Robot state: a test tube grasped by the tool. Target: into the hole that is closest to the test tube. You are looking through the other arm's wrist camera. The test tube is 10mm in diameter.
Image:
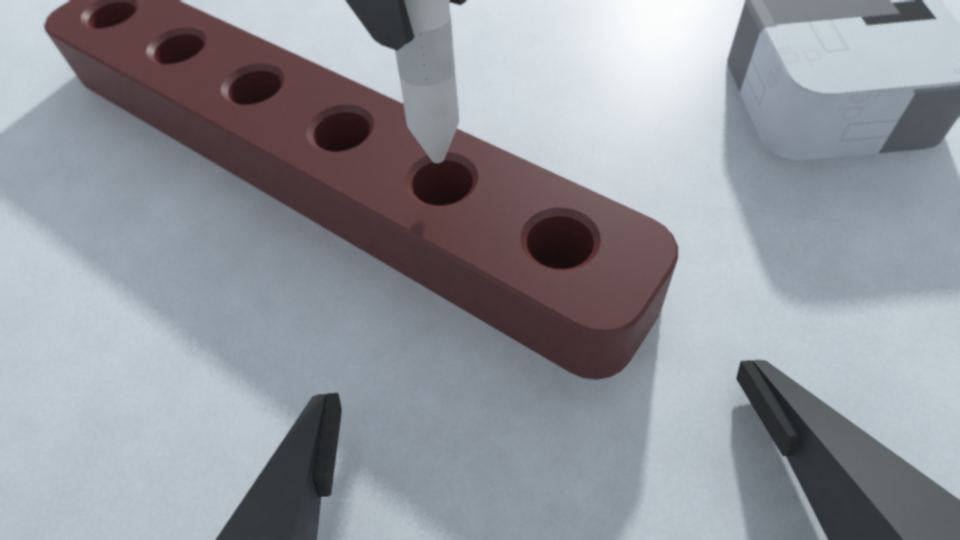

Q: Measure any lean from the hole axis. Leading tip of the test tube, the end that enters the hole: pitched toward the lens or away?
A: Toward the lens
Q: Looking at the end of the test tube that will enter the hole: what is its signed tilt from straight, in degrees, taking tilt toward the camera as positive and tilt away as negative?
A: 8°
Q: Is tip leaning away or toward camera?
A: toward
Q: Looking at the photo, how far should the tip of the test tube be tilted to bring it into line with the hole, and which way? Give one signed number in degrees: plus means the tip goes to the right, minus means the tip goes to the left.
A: 2°
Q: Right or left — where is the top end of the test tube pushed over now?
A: It is pushed over to the right.
